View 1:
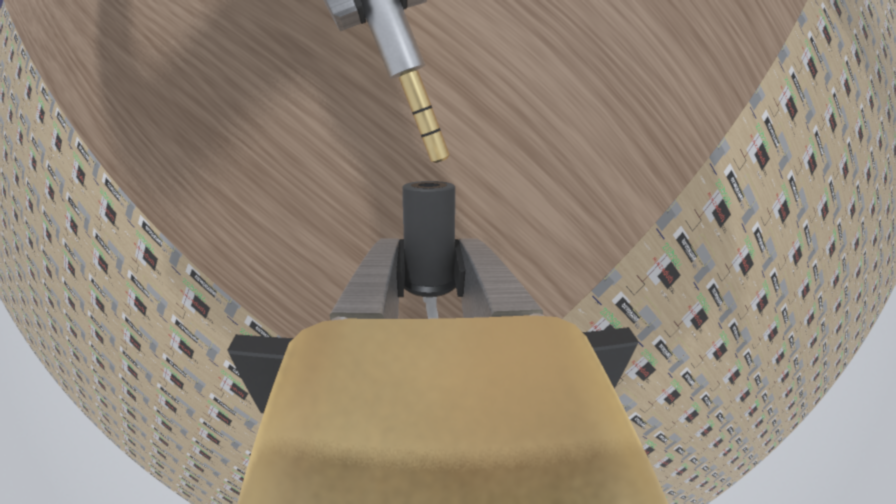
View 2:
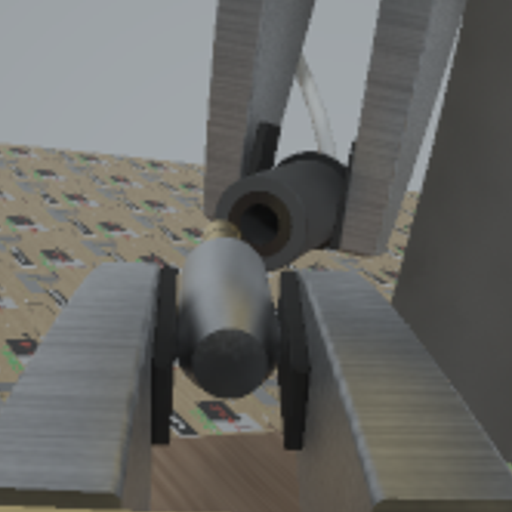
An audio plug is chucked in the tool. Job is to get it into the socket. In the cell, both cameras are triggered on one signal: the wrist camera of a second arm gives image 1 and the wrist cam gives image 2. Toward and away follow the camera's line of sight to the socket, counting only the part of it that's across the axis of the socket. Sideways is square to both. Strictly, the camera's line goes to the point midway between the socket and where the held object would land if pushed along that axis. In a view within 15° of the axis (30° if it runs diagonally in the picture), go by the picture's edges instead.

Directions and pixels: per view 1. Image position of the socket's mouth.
x=428, y=185
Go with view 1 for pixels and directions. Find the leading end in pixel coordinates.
x=441, y=160
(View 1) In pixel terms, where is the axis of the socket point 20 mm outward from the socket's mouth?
x=429, y=120
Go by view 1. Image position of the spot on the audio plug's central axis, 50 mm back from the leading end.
x=385, y=15
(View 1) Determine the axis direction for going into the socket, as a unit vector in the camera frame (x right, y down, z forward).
[-0.01, 0.93, 0.36]
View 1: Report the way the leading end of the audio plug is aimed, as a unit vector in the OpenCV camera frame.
[0.34, 0.85, 0.40]
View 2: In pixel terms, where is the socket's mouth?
x=259, y=224
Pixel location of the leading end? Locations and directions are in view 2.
x=221, y=238
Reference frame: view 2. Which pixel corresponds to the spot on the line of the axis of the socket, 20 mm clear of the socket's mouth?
x=219, y=243
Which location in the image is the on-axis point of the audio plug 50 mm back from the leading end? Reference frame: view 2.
x=226, y=317
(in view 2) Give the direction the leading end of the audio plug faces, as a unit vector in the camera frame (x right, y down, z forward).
[-0.09, -0.26, 0.96]
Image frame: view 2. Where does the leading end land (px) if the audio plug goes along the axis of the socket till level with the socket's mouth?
x=236, y=231
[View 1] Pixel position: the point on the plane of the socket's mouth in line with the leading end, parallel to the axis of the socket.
x=441, y=183
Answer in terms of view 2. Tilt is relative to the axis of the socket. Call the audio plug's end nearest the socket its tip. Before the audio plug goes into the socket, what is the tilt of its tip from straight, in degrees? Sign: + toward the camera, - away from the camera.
-18°
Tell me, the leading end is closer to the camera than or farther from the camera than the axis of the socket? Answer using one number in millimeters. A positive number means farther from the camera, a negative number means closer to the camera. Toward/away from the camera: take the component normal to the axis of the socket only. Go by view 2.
+4.4
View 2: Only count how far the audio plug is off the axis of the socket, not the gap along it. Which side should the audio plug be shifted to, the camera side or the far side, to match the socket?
The camera side, 4.4 mm.
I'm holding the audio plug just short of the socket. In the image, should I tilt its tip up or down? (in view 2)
Down
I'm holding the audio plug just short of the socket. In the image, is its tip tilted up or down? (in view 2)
Up
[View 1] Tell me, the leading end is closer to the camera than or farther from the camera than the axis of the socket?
Farther
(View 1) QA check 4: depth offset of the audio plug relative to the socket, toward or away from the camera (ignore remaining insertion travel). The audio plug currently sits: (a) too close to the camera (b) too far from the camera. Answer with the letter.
b
